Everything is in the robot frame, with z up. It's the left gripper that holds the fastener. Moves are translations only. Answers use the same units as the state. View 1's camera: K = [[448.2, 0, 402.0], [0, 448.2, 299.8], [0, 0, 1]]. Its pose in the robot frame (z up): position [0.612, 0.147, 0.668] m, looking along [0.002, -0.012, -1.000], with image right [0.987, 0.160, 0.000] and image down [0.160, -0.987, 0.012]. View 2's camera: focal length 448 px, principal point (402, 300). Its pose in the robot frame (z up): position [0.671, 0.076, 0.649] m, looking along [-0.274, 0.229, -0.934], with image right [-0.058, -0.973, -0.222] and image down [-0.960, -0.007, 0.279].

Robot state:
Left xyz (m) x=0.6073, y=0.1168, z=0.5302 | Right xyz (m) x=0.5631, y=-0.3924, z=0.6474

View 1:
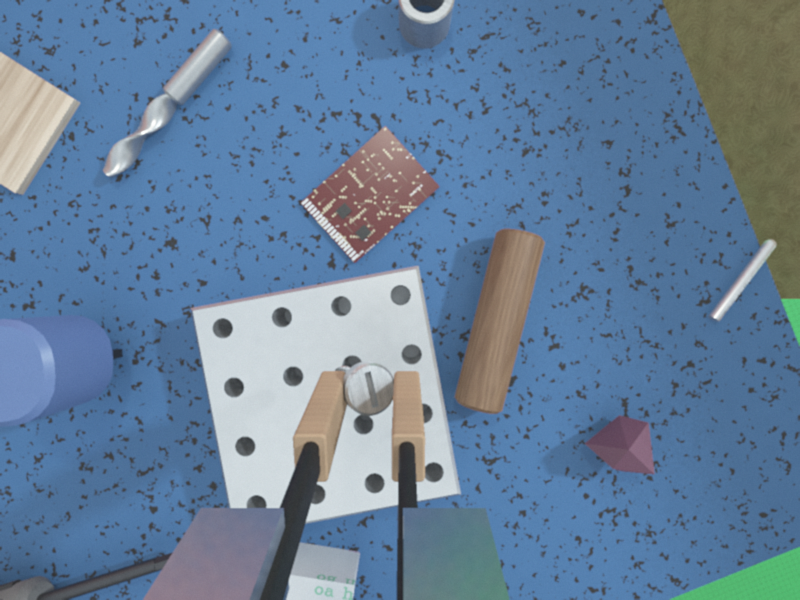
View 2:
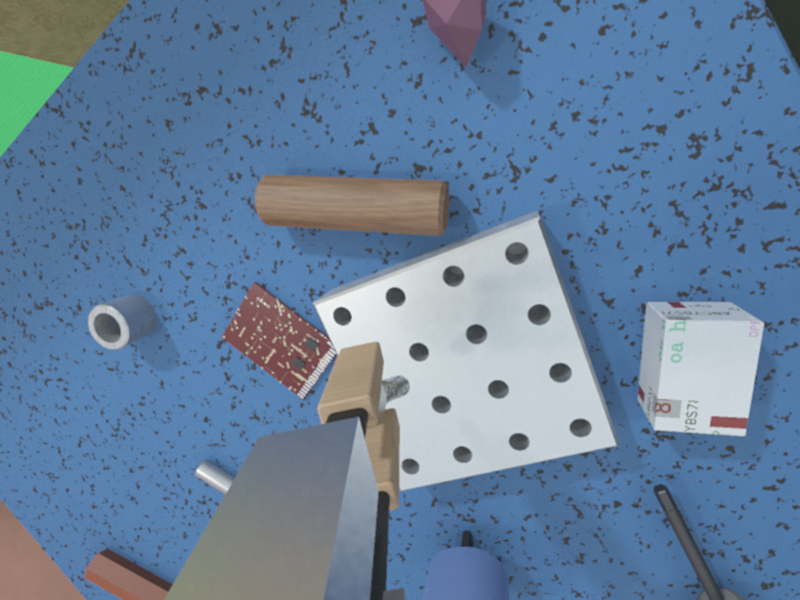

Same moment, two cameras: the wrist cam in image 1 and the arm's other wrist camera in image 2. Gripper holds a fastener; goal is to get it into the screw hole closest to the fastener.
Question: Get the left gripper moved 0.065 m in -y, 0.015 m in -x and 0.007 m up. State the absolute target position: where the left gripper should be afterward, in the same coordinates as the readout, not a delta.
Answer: x=0.5923, y=0.0518, z=0.5372
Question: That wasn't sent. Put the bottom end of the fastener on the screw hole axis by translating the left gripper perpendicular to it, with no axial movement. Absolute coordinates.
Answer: x=0.6074, y=0.1159, z=0.5302
